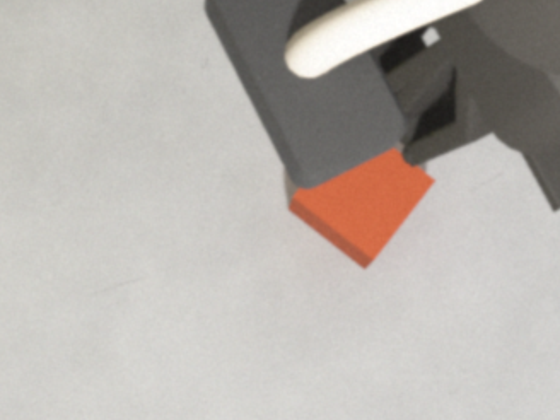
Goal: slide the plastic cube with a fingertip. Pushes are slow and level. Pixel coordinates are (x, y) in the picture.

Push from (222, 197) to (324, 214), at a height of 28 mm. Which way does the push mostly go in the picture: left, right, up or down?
right

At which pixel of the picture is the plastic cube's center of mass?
(359, 195)

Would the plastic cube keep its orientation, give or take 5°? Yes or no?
No
